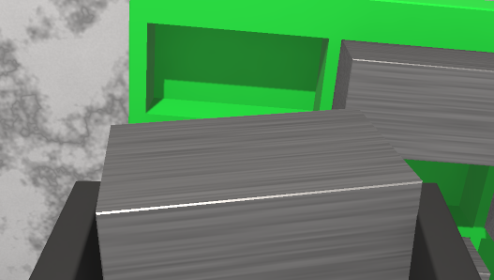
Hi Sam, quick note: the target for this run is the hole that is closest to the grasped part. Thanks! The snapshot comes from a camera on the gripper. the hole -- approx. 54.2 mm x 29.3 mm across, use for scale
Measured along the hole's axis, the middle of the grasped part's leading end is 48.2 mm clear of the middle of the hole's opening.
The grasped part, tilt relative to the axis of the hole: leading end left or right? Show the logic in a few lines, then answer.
Leading end at (239, 173)
30 mm back along its center line: (265, 262)
If it were straight, that would be at (233, 262)
The difference has a component of 31.7 px right
At about 5.81 px/mm, that's 31.7 / 5.81 = 5.5 mm
Its back end leans asin(5.5 / 30) = 11° that way, so its leading end points left
So: Left
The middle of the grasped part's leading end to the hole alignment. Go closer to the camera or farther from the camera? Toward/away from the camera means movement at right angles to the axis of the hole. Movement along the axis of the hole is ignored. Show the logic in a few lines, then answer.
Leading end at (239, 173), hole at (235, 76)
Gap along the axis ≈ 48.2 mm
Pushed straight in, it lands at (244, 94)
Its miss has a component of 16.7 px farther from the camera
Scale that way ≈ 3.04 px/mm
Offset = 16.7 / 3.04 = 5.5 mm
So: Closer
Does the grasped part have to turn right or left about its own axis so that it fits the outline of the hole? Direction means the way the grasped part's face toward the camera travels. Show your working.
Across its leading end, its midline runs from (116, 184) to (353, 163)
Matched to the hole, that would run from (116, 175) to (352, 171)
So it's rolled about 5° left
So: Right
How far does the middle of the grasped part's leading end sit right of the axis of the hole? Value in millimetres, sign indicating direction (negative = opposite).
3.5
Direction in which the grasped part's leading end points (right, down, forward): [-0.19, -0.35, 0.92]
